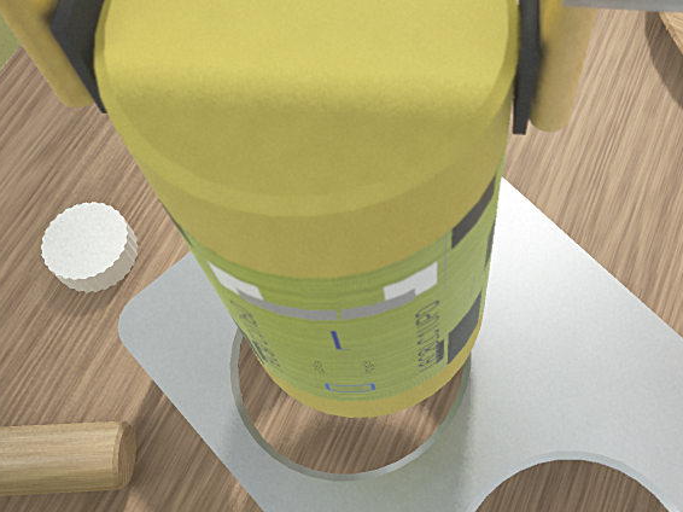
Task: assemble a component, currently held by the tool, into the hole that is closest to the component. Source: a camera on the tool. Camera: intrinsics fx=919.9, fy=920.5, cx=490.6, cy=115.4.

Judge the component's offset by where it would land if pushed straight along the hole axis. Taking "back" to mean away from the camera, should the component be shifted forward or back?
forward

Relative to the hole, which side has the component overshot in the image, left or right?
Right

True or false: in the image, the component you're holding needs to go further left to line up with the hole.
True
